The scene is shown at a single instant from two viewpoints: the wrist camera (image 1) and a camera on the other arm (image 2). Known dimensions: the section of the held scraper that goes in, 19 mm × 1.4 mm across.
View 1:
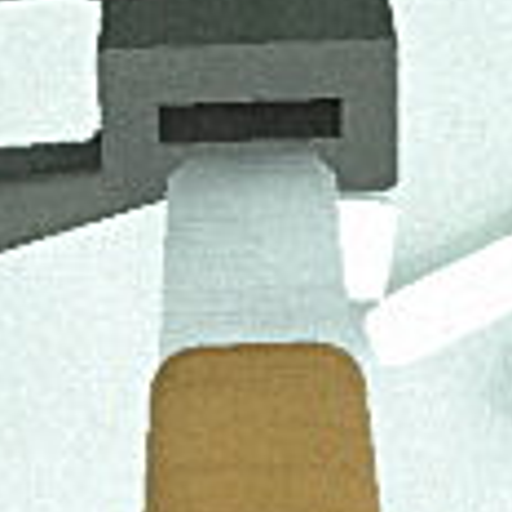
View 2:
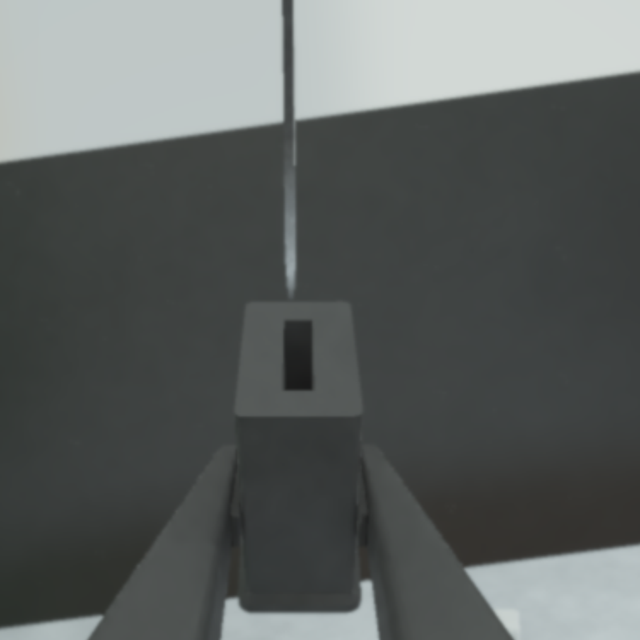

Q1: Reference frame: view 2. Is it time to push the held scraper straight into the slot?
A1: Yes. It's lined up and straight, so guide it straight in.
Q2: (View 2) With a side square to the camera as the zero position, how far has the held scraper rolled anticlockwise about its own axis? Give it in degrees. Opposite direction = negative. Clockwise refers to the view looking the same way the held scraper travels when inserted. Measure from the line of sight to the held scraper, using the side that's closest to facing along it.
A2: -1
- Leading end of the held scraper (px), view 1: (250, 154)
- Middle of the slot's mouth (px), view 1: (249, 121)
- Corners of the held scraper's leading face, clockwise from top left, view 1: (191, 154), (309, 149), (309, 155), (191, 159)
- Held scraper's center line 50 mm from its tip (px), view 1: (256, 355)
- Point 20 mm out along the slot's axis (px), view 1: (251, 188)
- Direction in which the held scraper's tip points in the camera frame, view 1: [-0.01, -0.61, 0.79]
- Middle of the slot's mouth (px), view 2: (298, 352)
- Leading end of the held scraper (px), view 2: (291, 279)
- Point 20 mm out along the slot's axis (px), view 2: (297, 234)
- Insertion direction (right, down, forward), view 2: [0.01, 0.79, 0.61]
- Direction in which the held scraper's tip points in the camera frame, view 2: [0.01, 0.79, 0.61]
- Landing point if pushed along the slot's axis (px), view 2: (292, 353)
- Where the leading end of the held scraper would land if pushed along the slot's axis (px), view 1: (249, 113)
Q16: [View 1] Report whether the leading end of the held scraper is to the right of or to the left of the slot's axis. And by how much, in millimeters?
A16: 0.0 mm
